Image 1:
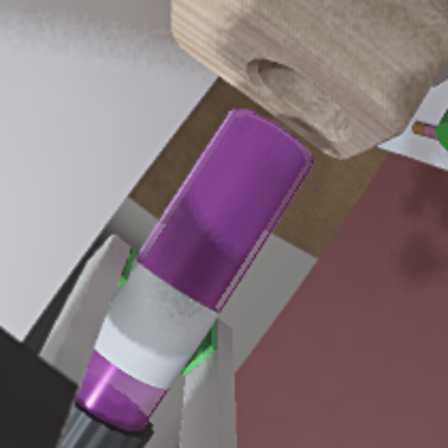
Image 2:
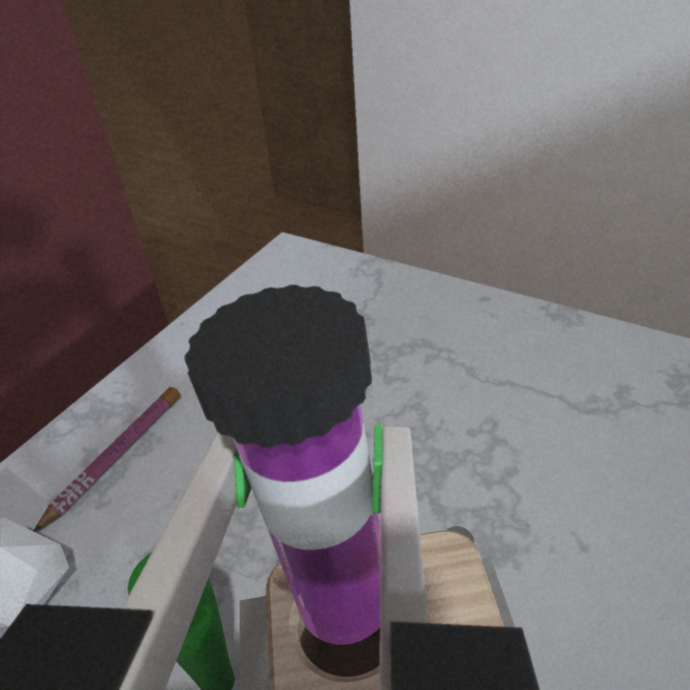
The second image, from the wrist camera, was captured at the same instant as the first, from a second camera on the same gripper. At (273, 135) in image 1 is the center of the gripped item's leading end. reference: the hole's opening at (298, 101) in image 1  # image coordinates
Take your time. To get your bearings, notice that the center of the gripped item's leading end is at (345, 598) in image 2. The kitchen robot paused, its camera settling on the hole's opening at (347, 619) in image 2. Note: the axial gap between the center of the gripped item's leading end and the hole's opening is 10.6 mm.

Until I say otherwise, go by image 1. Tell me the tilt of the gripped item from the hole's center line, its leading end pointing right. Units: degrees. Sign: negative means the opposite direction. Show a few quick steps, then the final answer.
Leading end at (273, 135)
50 mm back along its center line: (158, 315)
If it were straight, that would be at (147, 307)
The difference has a component of 13.7 px right
At about 4.34 px/mm, that's 13.7 / 4.34 = 3.2 mm
Its back end leans asin(3.2 / 50) = 4° that way, so its leading end points left
So: -4

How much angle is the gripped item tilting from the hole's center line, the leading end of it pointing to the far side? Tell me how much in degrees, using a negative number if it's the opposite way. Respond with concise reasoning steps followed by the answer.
If it were straight, the gripped item would be seen about 74° from end-on
It's seen about 75° from end-on
Its back end leans 75 - 74 = 1° to the far side, so its leading end points to the near side
So: -1
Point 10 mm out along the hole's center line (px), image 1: (275, 133)
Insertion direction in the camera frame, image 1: [0.59, -0.80, 0.07]
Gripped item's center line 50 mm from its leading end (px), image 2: (311, 472)
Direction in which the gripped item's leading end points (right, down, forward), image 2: [0.12, 0.75, 0.65]
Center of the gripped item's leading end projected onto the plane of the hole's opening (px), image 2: (347, 618)
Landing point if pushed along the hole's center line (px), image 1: (298, 101)
